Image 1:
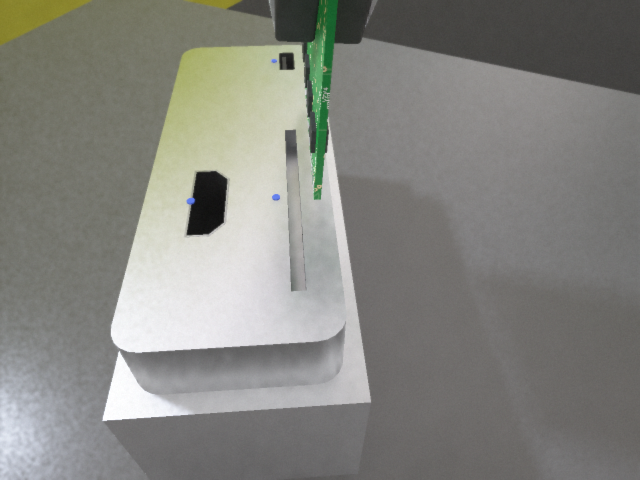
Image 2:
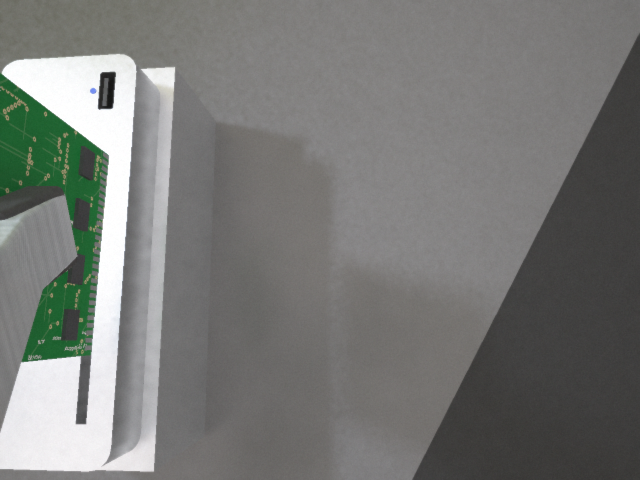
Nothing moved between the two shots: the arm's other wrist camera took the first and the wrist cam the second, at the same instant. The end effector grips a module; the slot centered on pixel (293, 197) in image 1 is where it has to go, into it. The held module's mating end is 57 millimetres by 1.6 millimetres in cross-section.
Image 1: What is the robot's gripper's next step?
Tilt the module's rear end 3° to the left, pivoting on its leading end. Shift the module 4.9 mm to the left and 18.9 mm nearer to the camera. Then push it straight in.
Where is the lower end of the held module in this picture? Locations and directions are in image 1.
(310, 129)
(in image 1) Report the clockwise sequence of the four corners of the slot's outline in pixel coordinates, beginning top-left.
(284, 130), (295, 129), (306, 290), (291, 291)
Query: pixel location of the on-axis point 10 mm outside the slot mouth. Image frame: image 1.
(292, 165)
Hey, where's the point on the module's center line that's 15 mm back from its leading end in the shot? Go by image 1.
(313, 76)
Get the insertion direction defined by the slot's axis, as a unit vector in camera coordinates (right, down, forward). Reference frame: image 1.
[0.00, 0.68, 0.73]
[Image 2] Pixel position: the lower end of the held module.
(98, 251)
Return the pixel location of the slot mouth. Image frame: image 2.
(89, 318)
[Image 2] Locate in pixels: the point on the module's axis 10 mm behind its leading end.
(79, 245)
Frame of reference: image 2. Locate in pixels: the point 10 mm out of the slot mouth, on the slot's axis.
(68, 318)
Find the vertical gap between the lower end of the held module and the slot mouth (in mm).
7.0 mm
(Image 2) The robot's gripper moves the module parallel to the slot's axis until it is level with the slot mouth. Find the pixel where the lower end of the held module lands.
(111, 254)
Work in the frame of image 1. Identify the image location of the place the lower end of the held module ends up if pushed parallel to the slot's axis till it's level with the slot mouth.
(311, 151)
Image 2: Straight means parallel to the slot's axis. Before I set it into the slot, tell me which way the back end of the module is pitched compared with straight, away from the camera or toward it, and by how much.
Toward the camera by 3°
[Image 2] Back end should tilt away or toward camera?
away
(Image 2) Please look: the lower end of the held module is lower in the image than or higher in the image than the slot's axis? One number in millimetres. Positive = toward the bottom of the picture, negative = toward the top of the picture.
-19.3
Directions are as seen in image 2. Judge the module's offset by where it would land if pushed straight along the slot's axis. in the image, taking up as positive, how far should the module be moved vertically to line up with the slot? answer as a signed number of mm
-19.3 mm
